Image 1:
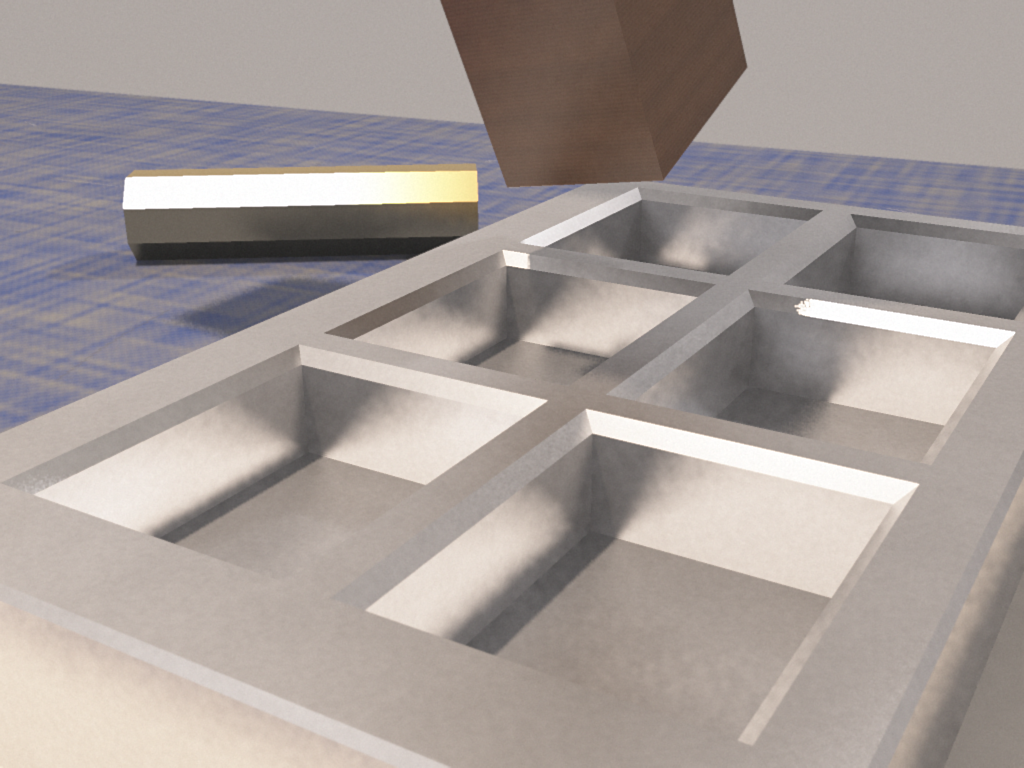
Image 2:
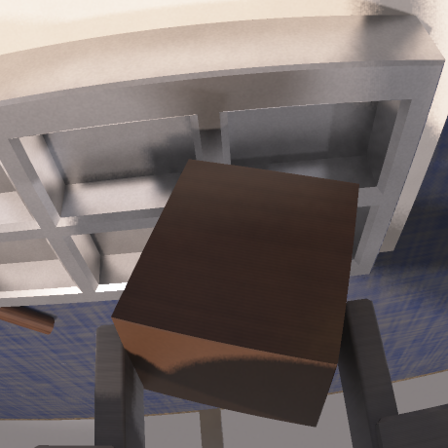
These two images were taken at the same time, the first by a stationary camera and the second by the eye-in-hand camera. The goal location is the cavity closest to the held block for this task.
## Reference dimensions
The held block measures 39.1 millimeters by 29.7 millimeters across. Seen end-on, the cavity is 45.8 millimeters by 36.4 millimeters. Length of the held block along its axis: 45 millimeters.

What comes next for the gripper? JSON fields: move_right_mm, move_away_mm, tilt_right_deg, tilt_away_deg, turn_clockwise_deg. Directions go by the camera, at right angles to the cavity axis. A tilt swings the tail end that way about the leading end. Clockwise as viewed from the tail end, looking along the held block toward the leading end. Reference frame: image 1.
{"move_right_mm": 9.2, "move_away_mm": 12.2, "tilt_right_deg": 16, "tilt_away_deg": 14, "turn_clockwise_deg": 0}

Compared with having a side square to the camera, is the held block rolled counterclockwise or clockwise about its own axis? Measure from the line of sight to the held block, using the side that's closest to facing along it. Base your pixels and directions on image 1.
Clockwise
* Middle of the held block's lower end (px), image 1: [630, 127]
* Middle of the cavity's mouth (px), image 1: [677, 225]
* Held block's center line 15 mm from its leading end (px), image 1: [606, 46]
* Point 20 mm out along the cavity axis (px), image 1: [682, 119]
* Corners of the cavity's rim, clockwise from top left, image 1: [533, 241], [642, 190], [810, 211], [721, 270]
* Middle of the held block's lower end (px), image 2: [270, 216]
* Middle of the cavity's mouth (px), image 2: [313, 158]
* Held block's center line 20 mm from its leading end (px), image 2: [252, 280]
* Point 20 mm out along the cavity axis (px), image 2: [328, 216]
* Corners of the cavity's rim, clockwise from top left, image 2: [227, 117], [403, 105], [378, 191], [233, 205]
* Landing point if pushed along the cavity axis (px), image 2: [260, 154]
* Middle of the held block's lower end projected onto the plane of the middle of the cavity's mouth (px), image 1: [626, 242]
